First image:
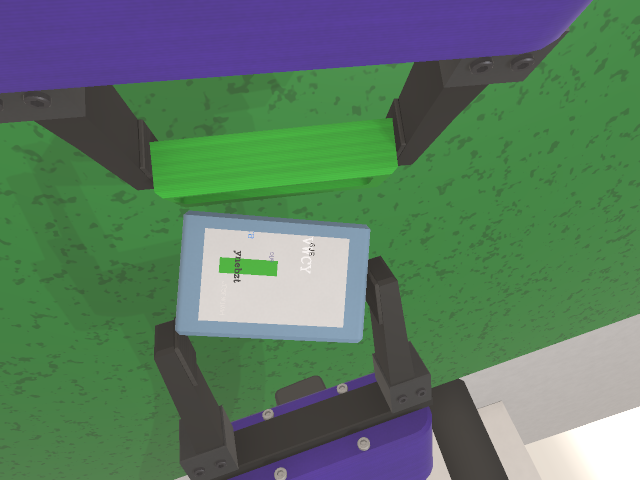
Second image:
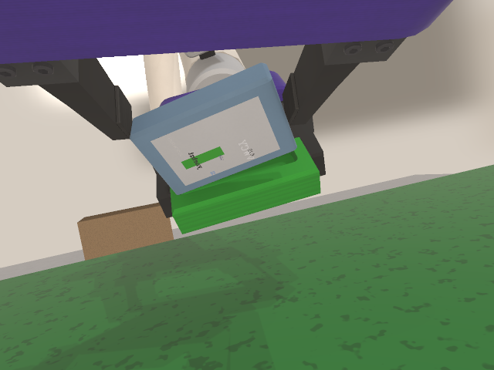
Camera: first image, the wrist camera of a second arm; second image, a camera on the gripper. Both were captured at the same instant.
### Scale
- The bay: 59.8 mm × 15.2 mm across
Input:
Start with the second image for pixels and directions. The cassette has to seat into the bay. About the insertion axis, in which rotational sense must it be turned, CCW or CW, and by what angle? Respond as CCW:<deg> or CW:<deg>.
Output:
CCW:5

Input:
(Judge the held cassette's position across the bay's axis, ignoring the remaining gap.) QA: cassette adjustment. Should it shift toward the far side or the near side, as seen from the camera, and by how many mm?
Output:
Far side, 6.8 mm

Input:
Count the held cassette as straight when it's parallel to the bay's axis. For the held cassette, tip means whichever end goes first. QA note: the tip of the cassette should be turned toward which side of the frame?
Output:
Left
